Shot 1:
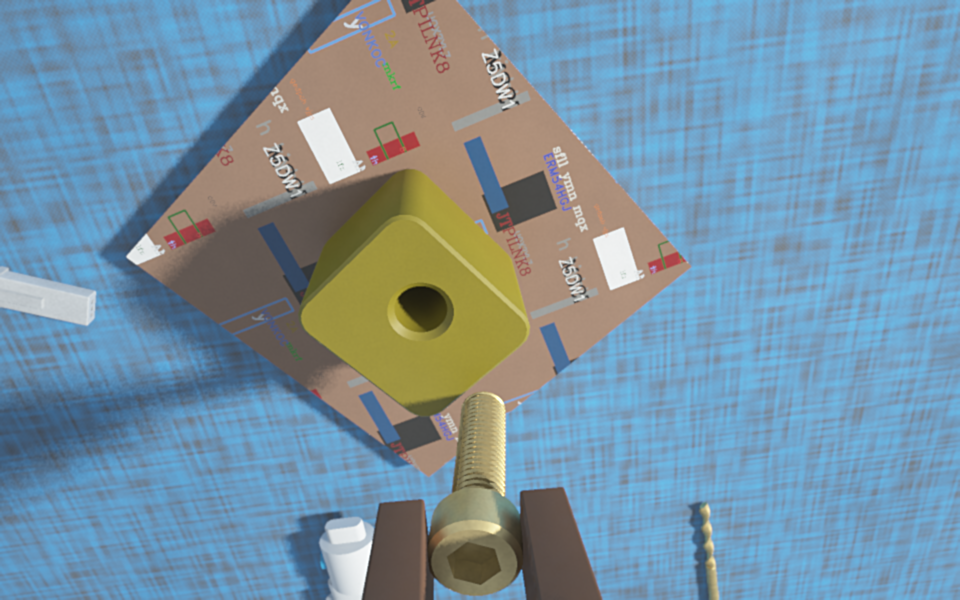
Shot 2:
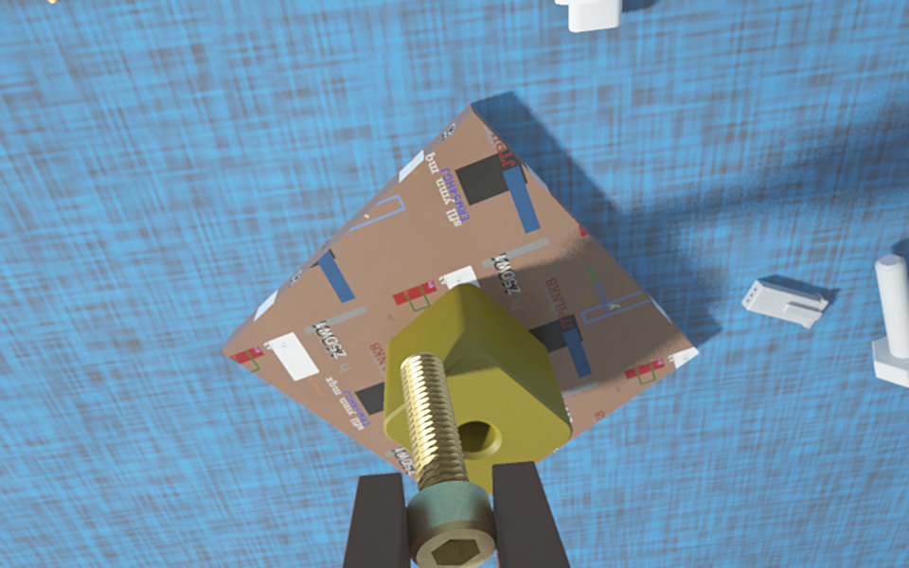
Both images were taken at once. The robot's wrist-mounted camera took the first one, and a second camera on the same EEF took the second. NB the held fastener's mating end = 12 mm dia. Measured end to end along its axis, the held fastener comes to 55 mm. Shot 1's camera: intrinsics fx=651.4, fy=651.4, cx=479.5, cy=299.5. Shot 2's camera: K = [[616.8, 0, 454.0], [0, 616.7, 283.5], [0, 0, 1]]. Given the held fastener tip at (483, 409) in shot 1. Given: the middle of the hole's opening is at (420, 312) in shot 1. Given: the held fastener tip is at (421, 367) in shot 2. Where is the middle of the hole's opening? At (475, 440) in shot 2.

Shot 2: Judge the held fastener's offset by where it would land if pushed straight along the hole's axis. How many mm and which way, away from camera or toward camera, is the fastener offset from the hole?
31 mm toward the camera.
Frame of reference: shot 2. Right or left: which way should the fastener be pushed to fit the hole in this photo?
It should be pushed to the right.
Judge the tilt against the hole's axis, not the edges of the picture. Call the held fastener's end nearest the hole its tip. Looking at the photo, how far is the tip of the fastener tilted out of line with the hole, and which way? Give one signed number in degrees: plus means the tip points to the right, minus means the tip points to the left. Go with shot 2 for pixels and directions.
-5°
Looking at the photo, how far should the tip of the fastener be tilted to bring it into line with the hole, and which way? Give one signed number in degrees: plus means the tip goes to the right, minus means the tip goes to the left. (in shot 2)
5°
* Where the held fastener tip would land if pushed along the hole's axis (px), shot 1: (483, 407)
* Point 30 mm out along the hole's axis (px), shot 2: (486, 524)
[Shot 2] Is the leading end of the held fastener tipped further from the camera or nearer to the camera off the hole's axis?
Nearer
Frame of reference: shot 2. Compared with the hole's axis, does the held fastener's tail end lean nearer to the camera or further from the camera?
Further
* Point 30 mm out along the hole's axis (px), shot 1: (418, 381)
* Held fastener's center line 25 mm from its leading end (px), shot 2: (434, 438)
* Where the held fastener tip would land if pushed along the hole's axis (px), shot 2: (421, 365)
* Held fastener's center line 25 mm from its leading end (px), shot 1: (479, 466)
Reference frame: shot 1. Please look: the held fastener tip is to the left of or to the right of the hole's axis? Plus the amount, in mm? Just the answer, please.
15 mm right
